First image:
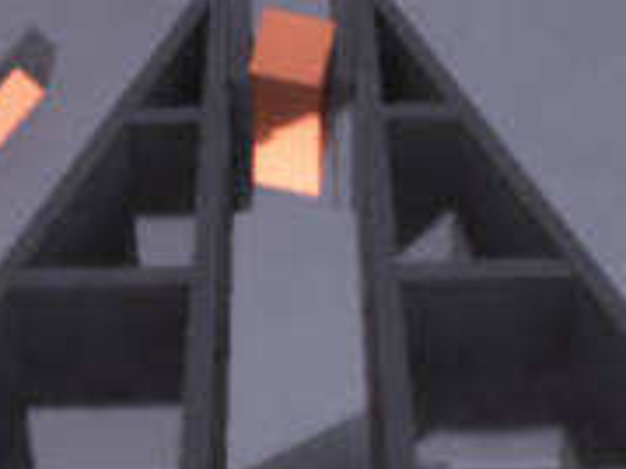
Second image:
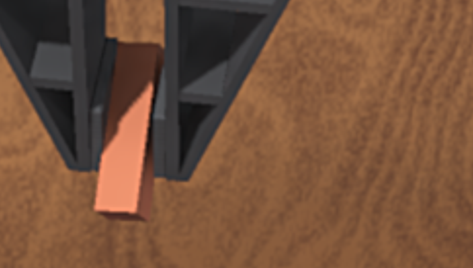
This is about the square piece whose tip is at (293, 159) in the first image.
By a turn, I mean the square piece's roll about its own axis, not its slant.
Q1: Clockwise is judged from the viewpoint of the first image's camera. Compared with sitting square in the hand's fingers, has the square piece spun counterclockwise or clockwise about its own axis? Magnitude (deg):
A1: Clockwise, 13.7 deg

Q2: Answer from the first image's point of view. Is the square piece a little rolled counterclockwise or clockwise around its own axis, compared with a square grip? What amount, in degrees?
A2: Clockwise, 13.7 deg

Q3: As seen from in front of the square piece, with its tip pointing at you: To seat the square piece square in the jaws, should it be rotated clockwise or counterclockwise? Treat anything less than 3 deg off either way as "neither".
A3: Clockwise

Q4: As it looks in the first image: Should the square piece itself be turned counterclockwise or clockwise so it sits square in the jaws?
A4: Counterclockwise
